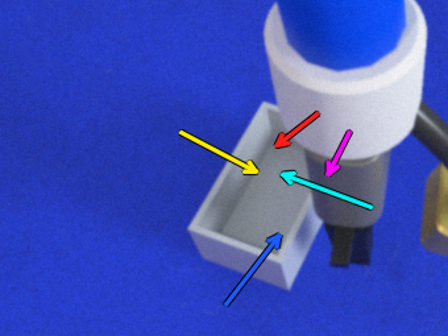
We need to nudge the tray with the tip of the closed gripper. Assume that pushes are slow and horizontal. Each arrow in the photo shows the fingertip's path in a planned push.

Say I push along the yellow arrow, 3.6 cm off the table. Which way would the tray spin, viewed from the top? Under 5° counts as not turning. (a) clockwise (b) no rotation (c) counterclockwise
b
